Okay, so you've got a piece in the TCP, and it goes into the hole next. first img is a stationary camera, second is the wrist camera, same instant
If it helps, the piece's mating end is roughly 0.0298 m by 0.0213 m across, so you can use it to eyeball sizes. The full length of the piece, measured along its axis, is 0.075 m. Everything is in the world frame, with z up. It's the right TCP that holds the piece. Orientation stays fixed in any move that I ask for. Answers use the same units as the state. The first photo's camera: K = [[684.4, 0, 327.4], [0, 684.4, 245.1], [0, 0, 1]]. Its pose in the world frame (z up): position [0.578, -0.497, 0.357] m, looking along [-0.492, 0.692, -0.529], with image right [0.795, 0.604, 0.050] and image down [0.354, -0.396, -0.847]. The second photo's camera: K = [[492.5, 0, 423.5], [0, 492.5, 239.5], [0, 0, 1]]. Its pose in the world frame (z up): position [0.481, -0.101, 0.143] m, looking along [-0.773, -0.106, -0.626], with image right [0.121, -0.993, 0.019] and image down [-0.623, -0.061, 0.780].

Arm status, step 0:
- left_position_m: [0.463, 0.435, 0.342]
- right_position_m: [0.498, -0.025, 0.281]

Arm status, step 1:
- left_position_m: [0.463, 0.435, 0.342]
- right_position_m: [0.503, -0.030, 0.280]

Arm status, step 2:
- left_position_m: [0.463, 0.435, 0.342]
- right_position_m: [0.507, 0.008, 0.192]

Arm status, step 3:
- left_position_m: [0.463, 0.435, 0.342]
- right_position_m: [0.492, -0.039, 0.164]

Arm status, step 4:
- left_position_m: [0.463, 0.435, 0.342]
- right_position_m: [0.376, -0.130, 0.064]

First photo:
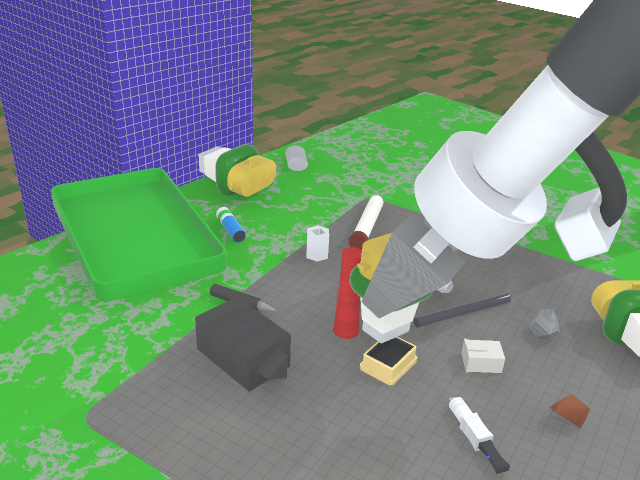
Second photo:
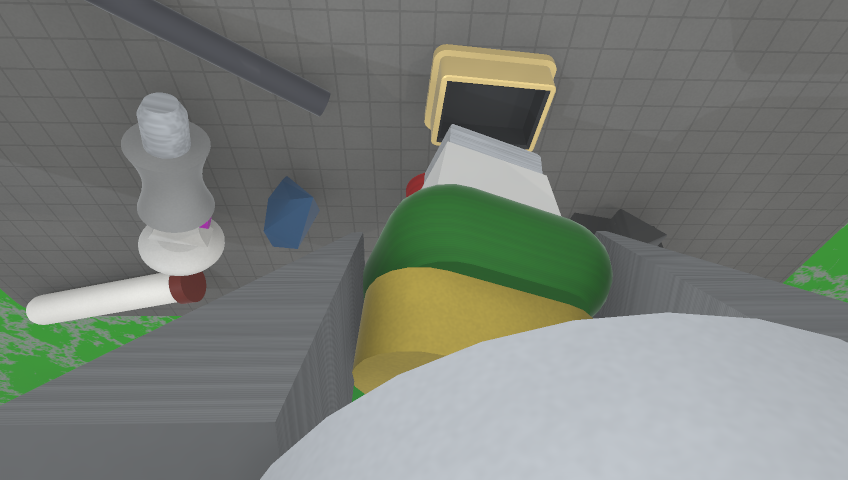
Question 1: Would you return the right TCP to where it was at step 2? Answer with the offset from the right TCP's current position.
[0.131, 0.138, 0.128]
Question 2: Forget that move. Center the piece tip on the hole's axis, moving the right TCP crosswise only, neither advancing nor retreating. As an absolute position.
[0.384, -0.133, 0.064]
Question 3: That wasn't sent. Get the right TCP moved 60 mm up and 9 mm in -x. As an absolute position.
[0.367, -0.130, 0.124]
